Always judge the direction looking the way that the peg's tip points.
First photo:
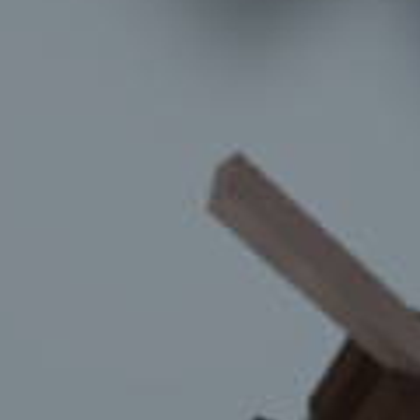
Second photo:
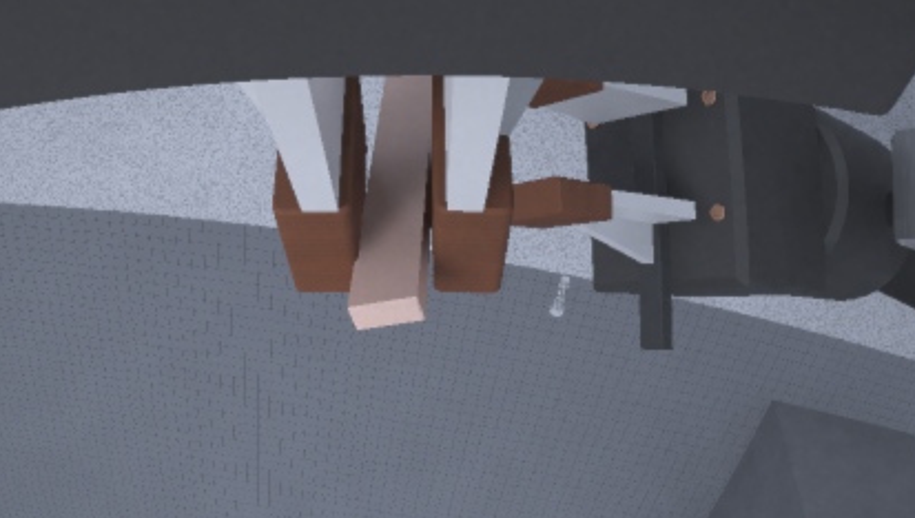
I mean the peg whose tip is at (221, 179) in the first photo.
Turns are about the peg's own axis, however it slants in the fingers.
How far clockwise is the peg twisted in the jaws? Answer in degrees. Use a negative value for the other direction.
-14
